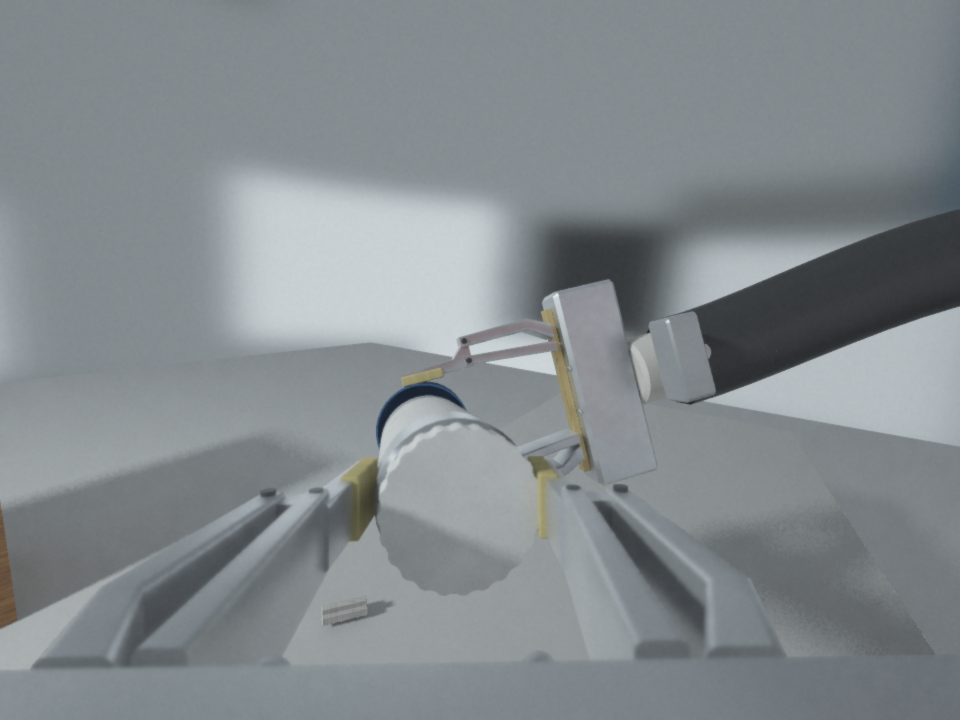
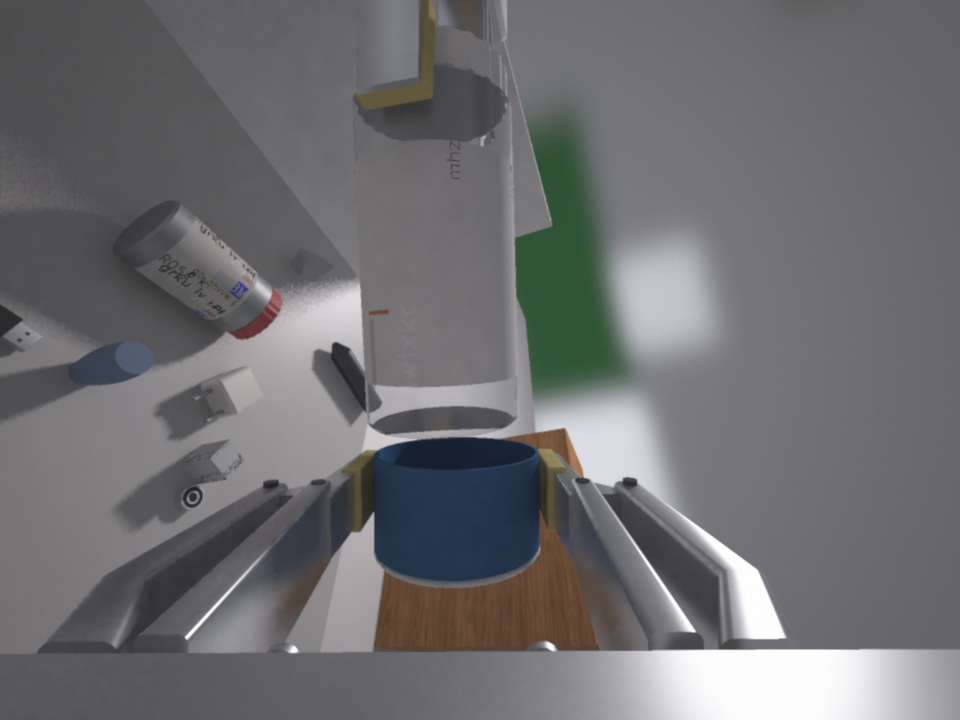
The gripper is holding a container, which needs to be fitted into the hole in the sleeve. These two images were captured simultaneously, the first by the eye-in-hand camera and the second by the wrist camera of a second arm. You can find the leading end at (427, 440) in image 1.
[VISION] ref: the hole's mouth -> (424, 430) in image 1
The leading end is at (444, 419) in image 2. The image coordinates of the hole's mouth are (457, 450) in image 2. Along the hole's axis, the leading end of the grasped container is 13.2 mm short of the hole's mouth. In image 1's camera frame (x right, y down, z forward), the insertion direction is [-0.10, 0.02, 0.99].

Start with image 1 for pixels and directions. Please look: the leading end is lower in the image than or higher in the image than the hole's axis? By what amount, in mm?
Lower, 4.8 mm
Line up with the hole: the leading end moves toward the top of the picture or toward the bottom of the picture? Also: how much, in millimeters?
Up, 4.8 mm
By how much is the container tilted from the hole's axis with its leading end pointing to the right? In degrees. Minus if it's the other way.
-6
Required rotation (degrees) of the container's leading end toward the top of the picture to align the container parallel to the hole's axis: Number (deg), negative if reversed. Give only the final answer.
0
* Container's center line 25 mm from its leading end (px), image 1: (431, 447)
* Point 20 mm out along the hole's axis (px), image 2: (457, 403)
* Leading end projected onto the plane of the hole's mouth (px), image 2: (444, 451)
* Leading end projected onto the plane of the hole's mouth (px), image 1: (428, 437)
